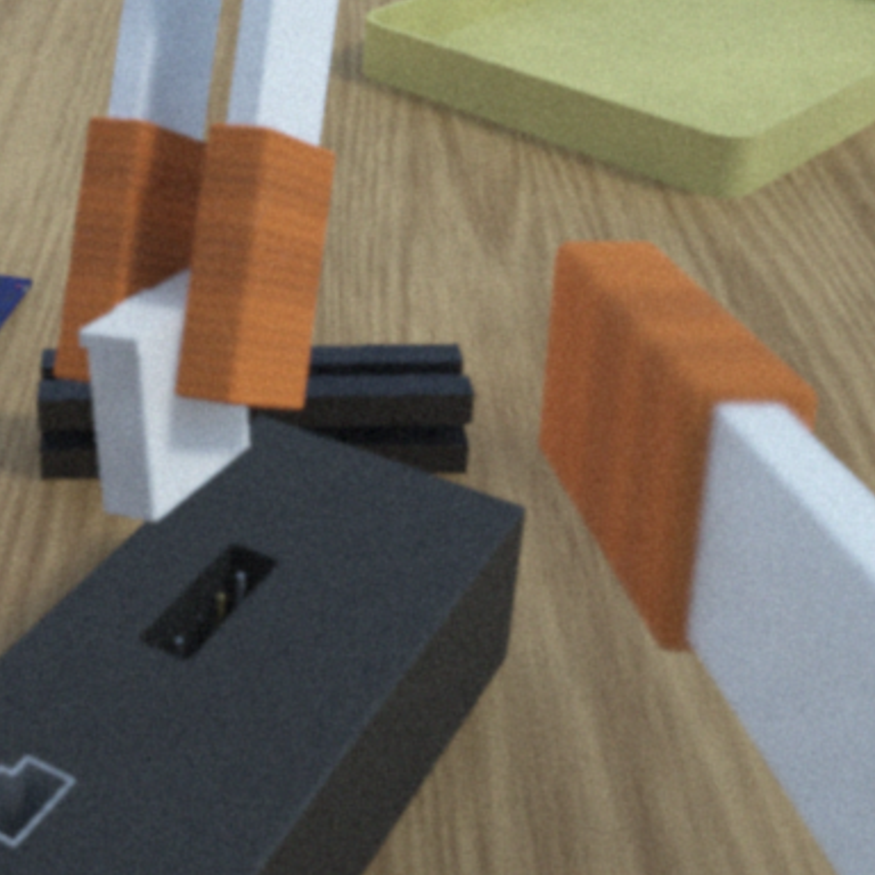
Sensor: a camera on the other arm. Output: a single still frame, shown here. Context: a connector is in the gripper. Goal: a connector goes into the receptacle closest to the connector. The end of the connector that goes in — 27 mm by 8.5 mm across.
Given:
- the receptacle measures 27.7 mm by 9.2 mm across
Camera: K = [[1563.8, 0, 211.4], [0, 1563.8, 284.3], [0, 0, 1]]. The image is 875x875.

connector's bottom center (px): [179, 478]
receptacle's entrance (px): [210, 599]
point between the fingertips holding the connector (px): [178, 393]
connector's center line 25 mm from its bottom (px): [165, 310]
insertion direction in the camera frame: [-0.01, 0.88, 0.48]
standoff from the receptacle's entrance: 29.4 mm
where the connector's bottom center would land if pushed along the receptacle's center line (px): [180, 637]
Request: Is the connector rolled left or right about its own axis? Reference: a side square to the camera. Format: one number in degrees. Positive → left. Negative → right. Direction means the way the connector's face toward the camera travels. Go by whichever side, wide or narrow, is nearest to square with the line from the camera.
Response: 33
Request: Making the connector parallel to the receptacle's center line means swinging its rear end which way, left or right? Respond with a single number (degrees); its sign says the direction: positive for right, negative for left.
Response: 4
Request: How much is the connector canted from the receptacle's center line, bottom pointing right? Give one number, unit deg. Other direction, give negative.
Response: 4
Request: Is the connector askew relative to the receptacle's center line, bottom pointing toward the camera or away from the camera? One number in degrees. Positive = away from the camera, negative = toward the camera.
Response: -11
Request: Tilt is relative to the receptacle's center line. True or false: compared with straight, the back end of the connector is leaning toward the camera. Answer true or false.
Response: false
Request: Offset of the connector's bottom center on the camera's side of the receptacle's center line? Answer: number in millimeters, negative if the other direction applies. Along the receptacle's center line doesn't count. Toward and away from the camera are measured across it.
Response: 8.8
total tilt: 12°
